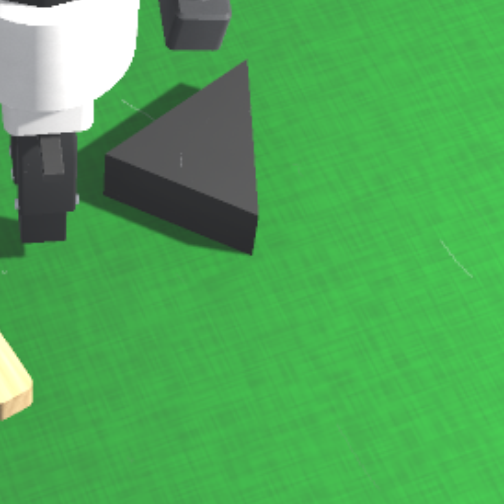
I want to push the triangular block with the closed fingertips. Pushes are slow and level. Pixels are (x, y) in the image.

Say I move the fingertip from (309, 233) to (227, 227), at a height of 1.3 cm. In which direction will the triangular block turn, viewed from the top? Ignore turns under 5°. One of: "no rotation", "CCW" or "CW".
CW
